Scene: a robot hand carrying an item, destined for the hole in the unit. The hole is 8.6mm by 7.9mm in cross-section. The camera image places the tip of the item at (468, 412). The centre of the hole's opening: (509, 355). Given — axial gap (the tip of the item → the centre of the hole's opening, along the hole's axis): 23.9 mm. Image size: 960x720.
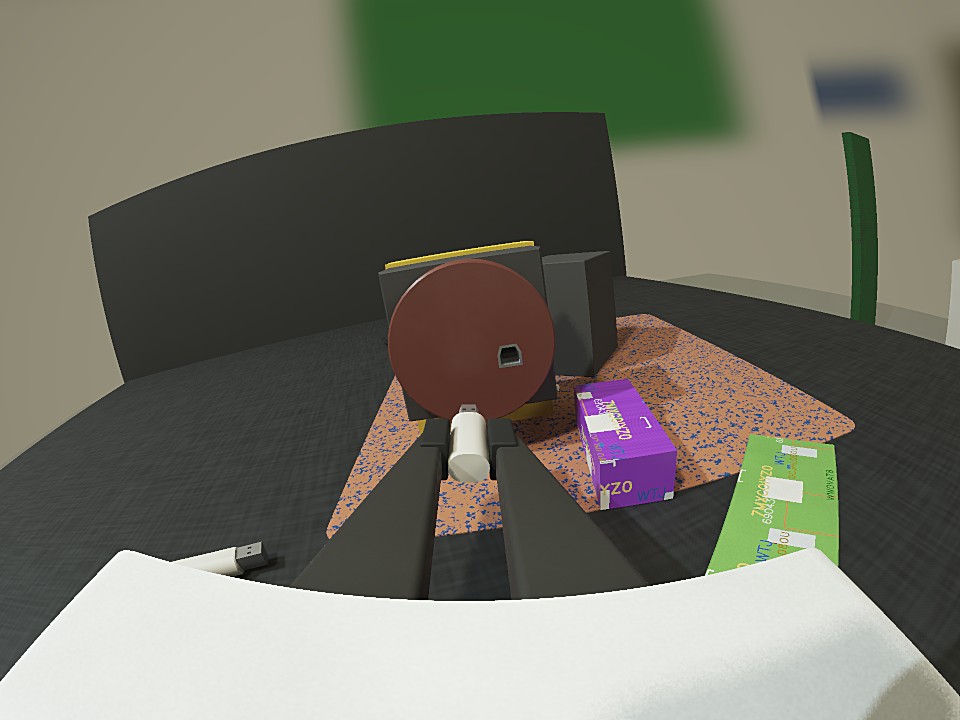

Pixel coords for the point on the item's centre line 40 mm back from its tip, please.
(468, 457)
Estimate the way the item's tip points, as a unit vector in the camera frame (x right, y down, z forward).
[-0.03, -0.23, 0.97]
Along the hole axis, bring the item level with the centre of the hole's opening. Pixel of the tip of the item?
(468, 391)
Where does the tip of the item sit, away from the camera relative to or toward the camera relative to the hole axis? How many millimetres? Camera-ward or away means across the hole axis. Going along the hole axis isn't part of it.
Away, 14 mm
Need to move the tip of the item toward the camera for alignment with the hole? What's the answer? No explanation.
Yes
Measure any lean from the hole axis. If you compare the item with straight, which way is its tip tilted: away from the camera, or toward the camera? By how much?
Away from the camera, 3 degrees
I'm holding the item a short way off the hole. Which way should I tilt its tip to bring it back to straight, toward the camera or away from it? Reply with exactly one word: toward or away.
toward
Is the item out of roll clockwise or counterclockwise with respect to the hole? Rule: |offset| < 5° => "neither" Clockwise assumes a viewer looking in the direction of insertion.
Clockwise
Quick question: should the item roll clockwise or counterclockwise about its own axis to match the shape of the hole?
Counterclockwise
